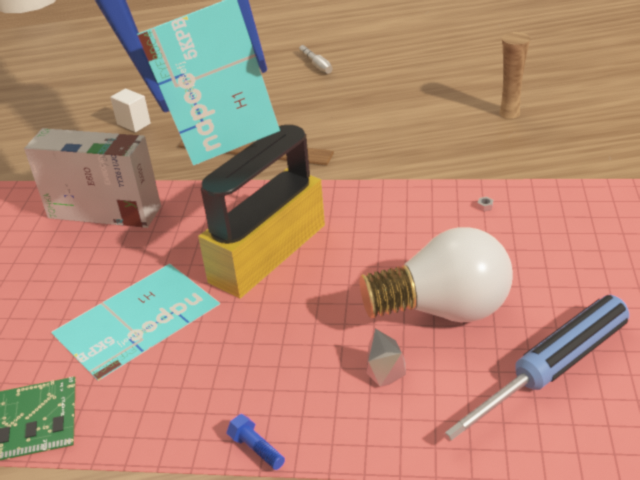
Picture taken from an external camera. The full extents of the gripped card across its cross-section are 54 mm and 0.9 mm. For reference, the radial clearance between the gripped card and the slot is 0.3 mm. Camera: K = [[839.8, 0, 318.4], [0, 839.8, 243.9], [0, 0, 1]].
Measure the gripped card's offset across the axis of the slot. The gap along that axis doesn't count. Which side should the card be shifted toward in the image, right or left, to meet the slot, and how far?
Right, 11.0 mm
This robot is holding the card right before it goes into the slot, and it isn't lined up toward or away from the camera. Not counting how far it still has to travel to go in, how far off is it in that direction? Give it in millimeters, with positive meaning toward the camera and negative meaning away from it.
+6.0 mm
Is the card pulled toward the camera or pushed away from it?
pulled
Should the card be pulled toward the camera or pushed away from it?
pushed
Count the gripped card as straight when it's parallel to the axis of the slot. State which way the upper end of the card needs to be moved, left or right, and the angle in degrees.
Right, 10 degrees
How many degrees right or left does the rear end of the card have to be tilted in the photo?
10° right.
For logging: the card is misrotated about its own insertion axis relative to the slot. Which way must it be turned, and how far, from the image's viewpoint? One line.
counterclockwise 34 degrees
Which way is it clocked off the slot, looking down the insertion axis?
Clockwise
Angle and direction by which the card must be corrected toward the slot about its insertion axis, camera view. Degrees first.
34° counterclockwise
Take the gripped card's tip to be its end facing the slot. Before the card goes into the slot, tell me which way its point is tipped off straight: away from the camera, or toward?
Away
